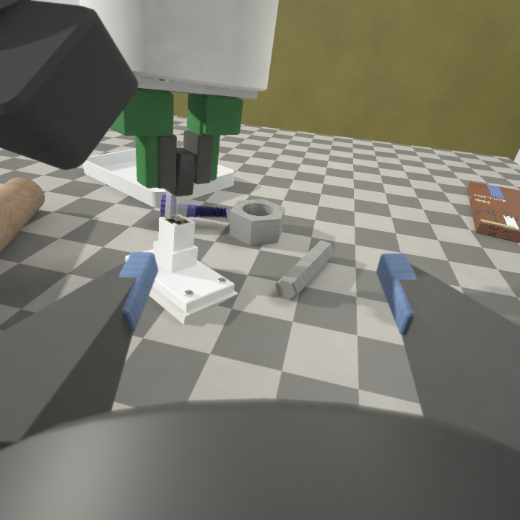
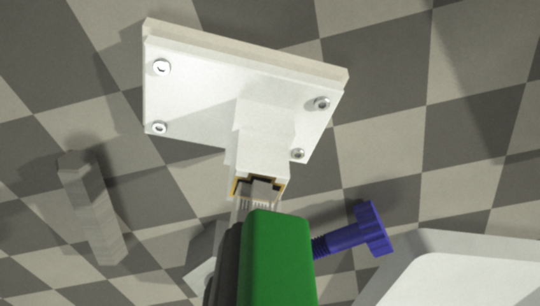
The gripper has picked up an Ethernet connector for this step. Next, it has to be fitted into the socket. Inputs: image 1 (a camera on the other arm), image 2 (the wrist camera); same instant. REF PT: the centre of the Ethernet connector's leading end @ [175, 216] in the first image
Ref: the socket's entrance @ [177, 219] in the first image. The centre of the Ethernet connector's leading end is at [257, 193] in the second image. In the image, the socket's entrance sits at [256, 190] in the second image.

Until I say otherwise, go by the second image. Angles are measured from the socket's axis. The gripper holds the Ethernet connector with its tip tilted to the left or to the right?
The tip is tilted to the right.

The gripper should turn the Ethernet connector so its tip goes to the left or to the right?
So the tip goes to the left.

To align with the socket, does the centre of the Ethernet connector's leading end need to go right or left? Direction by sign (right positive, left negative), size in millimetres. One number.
-0.2

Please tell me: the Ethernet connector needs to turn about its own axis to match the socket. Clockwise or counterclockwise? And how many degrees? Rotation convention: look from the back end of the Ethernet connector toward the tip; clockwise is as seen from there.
Counterclockwise, 3 degrees

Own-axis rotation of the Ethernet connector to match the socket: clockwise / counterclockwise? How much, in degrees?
Counterclockwise, 3 degrees

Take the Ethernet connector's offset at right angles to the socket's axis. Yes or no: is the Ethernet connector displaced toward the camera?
Yes

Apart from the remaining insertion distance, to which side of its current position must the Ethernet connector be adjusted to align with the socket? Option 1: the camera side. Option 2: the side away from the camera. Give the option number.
2

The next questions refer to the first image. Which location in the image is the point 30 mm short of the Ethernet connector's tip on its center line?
[180, 164]

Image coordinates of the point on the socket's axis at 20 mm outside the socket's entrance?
[179, 185]

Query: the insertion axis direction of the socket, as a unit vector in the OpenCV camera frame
[-0.16, 0.88, 0.44]

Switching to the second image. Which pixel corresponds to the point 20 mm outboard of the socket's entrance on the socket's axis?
[254, 257]

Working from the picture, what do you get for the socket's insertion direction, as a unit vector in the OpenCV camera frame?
[0.00, -0.70, 0.71]

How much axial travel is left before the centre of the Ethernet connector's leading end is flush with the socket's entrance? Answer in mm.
2.3 mm

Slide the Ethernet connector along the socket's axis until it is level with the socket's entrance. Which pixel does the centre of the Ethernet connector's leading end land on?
[257, 187]

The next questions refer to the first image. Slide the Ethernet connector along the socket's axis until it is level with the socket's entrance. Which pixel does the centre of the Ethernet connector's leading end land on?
[175, 220]
